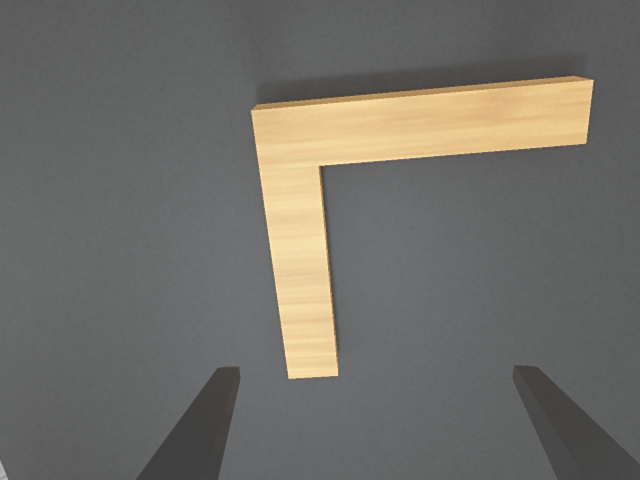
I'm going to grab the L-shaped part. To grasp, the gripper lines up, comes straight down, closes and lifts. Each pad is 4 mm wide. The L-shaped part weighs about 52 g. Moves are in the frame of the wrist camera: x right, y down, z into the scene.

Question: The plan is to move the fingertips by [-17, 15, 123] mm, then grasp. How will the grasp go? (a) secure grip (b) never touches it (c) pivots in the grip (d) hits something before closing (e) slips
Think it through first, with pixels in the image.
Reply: Open fingertips: [245, 337] and [382, 336]
Their height above the table: 4 mm
Way in: clear.
The fingers overlap it by 12 mm from their tips.
Width at the pads: 23 mm
Once gripped, the pads press on it about 5° from head-on.
Weight: about 52 g
Center of mass: [362, 195], 78 mm horizontally from the middle of where it's gripped
The pads can hold that.
Answer: a

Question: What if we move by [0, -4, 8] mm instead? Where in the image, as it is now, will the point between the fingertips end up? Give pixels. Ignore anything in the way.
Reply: [372, 348]

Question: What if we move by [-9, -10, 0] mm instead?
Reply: [340, 331]

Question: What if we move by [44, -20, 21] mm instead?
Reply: [521, 282]

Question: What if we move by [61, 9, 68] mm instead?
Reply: [515, 348]
